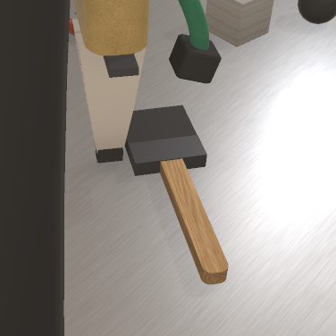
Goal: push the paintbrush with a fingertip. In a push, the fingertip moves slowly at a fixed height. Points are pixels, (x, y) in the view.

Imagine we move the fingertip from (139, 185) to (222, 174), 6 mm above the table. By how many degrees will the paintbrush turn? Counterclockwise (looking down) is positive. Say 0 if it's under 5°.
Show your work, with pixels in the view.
In the view, it goes mostly right.
The center of mass is at (170, 164).
The push's line passes below the center of mass.
Pushing right, below the center of mass, turns it counterclockwise.
Answer: 39
